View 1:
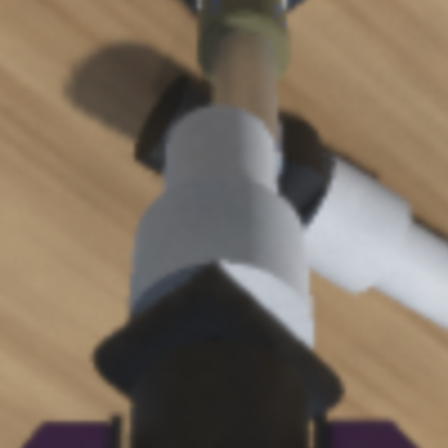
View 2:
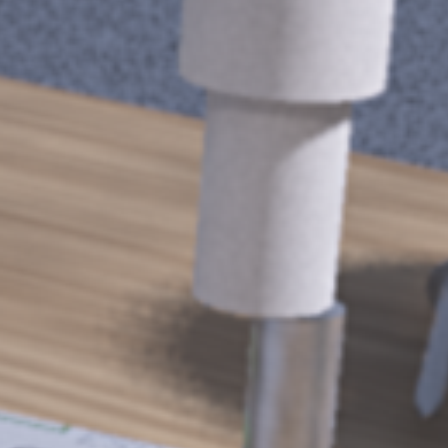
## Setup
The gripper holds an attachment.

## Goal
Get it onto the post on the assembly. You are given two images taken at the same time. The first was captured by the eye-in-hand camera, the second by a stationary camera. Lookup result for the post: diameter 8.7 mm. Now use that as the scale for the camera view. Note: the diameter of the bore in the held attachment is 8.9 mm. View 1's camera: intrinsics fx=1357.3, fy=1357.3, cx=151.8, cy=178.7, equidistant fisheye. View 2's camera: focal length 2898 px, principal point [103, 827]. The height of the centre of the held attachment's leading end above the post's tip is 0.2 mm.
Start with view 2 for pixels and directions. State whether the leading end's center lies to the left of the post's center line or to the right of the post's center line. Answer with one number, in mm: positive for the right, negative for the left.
-4
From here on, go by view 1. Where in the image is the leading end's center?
[220, 151]
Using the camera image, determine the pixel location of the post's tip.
[246, 163]
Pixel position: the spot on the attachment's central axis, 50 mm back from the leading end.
[219, 424]
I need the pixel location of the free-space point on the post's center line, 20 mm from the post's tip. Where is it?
[249, 255]
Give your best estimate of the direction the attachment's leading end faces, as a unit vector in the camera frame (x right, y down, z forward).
[0.04, -0.53, 0.85]
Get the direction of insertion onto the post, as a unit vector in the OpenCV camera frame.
[0.04, -0.53, 0.85]
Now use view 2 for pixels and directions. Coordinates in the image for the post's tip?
[299, 306]
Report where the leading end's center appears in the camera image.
[261, 298]
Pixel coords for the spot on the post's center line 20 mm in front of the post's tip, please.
[319, 95]
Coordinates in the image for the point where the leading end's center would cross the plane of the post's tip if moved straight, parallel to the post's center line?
[261, 300]
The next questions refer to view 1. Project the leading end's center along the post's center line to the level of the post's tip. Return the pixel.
[220, 151]
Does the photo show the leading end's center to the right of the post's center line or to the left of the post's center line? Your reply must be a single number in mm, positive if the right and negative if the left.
-3
